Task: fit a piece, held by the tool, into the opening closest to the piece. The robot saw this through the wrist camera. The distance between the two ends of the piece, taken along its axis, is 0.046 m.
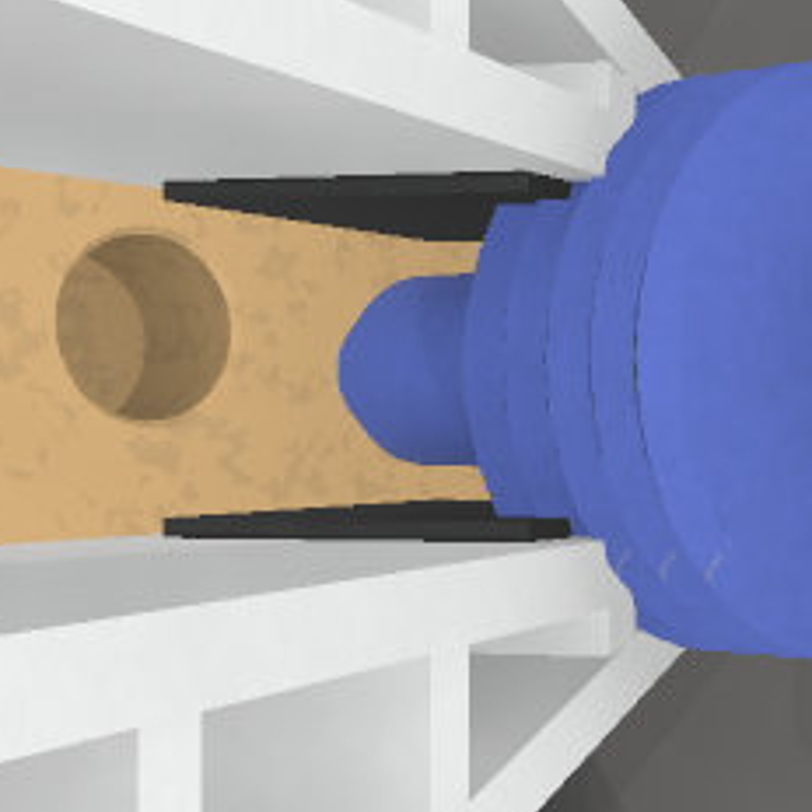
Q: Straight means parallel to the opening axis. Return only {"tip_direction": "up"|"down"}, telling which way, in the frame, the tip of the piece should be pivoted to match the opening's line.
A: {"tip_direction": "down"}
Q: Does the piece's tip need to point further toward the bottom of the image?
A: Yes
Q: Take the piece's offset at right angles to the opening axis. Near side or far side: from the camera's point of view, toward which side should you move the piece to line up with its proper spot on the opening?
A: Near side
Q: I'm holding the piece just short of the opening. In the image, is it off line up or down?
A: down
